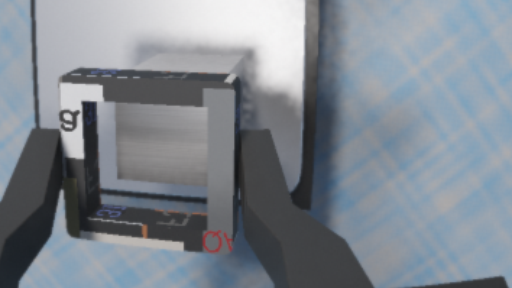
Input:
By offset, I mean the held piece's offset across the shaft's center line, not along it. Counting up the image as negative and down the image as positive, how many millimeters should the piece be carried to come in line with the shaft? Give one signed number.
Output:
-3.0 mm
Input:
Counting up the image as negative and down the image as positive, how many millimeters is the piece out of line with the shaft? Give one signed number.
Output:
+3.0 mm
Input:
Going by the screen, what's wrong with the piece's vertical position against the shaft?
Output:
It's low
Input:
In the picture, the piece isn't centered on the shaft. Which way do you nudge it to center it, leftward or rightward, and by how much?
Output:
Rightward, 0.9 mm
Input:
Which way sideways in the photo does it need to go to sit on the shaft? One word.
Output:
right
